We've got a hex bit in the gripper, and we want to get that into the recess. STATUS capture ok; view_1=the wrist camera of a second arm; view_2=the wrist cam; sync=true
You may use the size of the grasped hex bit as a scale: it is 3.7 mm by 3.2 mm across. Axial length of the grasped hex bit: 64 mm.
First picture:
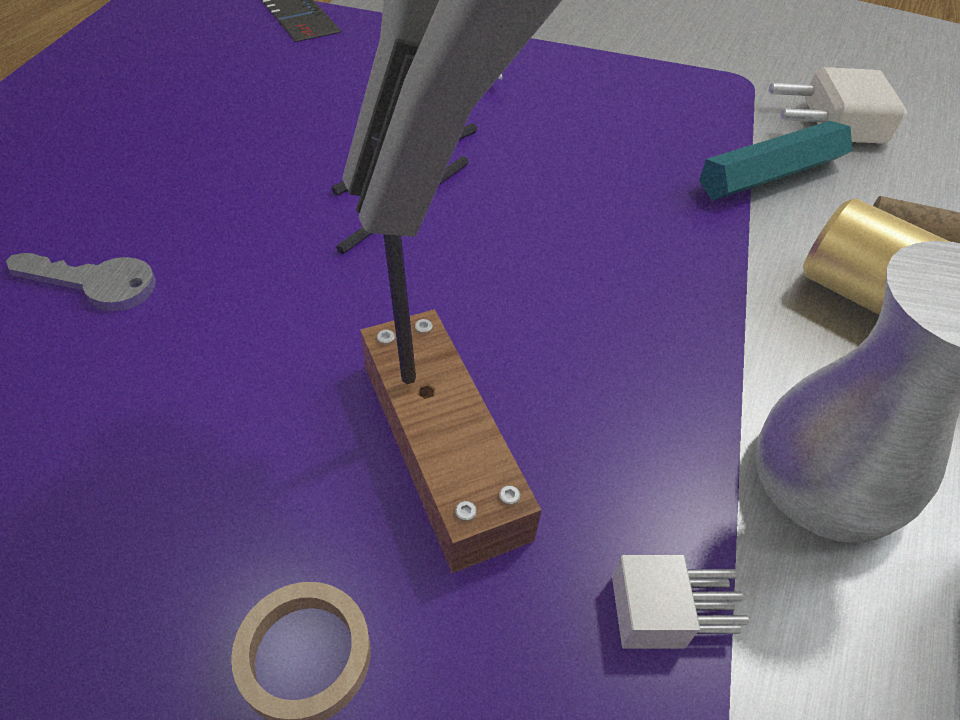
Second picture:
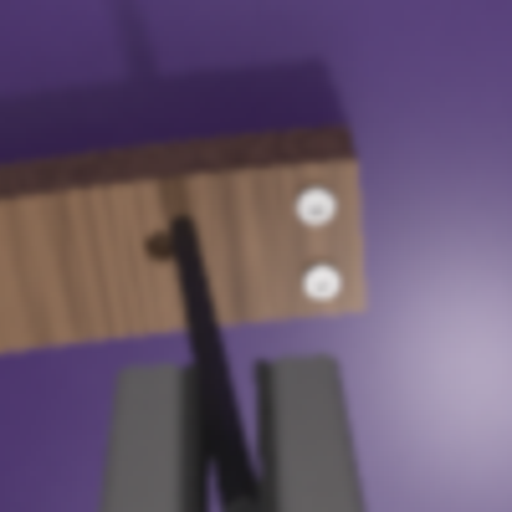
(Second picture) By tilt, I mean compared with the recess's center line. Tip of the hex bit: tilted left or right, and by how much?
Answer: Left by 7°
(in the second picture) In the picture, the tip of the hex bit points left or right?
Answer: left
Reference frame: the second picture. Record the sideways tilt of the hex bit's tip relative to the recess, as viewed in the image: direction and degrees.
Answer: Left, 7°
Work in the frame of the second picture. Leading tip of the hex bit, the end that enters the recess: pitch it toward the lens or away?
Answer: Toward the lens
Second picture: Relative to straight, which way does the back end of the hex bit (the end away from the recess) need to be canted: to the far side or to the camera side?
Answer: Far side
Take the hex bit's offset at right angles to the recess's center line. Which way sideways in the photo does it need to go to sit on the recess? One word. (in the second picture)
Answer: left
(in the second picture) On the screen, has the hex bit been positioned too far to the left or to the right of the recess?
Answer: It has been positioned too far to the right.
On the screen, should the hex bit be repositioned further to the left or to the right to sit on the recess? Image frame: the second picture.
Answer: It should be repositioned further to the left.
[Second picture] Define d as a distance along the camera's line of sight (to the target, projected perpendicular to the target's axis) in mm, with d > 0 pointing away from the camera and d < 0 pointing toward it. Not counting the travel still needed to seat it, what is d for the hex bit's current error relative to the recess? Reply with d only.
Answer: -4.0
